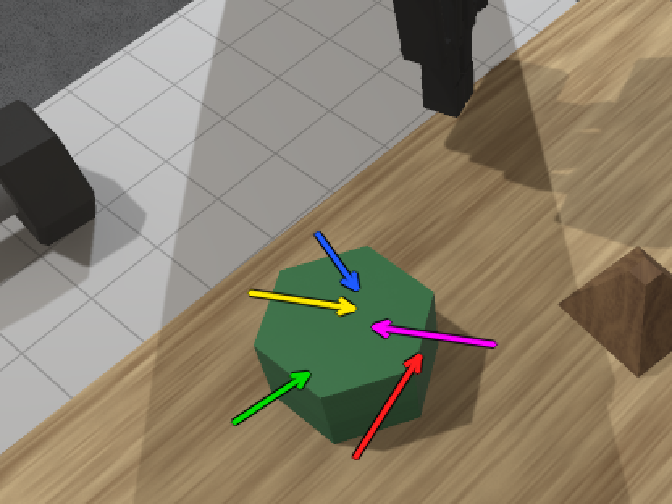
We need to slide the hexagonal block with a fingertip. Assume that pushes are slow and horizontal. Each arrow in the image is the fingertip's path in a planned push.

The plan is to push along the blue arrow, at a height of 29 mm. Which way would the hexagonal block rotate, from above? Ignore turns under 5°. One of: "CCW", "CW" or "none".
CW

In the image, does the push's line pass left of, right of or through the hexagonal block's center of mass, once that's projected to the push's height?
Right of it

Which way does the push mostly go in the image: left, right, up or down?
down

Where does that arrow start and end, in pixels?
From (317, 234) to (356, 288)
